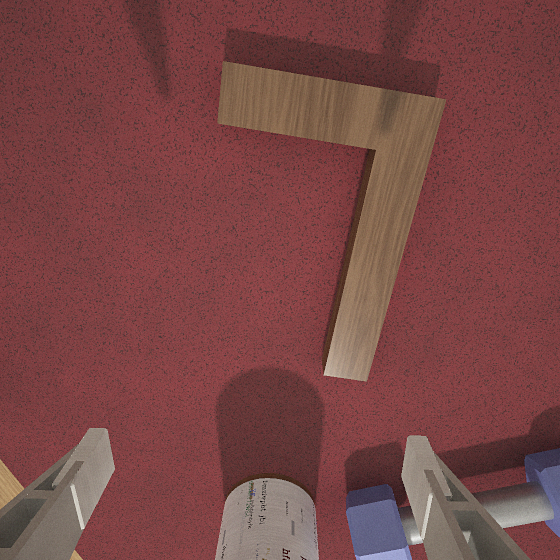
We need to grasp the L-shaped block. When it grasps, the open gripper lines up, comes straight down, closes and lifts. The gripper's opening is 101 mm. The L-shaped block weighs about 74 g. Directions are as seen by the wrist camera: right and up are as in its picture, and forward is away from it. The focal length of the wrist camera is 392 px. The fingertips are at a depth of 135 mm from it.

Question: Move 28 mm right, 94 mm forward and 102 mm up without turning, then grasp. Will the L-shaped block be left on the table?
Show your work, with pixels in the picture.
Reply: Open fingertips: [227, 206] and [400, 208]
Their height above the table: 3 mm
Way in: a finger hits the L-shaped block at [410, 196].
Answer: Yes
